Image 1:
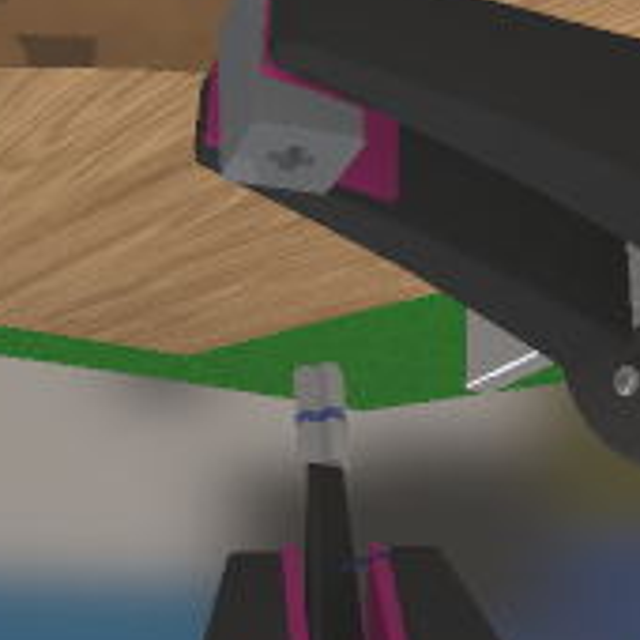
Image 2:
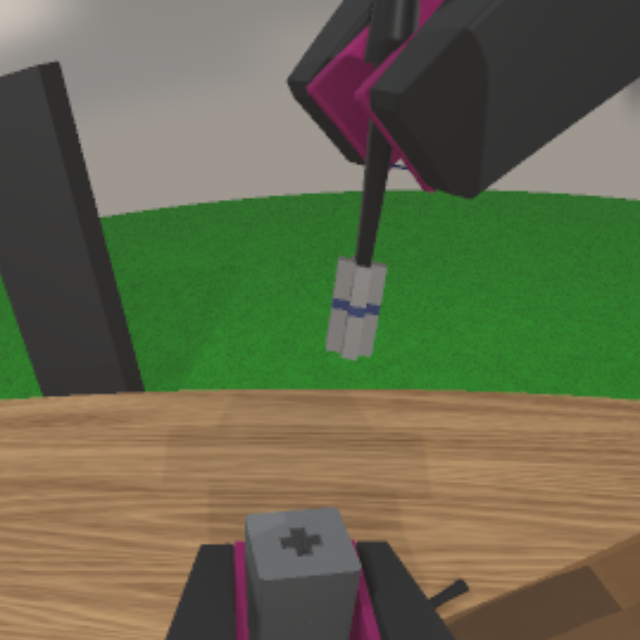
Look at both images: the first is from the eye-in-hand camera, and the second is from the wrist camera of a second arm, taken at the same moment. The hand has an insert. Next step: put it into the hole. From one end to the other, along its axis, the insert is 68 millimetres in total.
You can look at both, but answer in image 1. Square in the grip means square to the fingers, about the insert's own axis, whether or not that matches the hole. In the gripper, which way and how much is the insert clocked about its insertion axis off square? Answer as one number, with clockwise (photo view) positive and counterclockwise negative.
32°

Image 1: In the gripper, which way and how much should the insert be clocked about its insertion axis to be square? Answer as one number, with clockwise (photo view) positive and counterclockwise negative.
-32°
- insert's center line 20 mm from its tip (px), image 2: (373, 187)
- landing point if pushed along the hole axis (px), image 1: (305, 143)
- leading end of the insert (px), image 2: (348, 350)

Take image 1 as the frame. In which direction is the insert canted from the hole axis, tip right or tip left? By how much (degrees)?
1° left
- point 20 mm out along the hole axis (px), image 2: (310, 420)
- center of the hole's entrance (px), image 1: (291, 159)
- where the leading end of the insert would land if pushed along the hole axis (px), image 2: (329, 539)

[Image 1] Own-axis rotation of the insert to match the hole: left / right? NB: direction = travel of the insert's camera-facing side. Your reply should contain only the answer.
left
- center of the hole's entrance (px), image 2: (301, 541)
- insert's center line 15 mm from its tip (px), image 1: (326, 500)

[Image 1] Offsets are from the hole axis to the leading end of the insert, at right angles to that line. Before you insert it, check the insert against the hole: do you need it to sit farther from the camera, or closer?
Farther

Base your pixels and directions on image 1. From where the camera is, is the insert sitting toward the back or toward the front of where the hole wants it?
front
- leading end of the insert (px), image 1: (318, 371)
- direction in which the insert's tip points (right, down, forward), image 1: [-0.02, -0.96, 0.28]

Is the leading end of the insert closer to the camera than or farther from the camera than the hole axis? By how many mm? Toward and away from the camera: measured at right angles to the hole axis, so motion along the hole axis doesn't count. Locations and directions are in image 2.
1 mm farther

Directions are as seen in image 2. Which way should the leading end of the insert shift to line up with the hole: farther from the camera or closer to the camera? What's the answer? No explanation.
closer
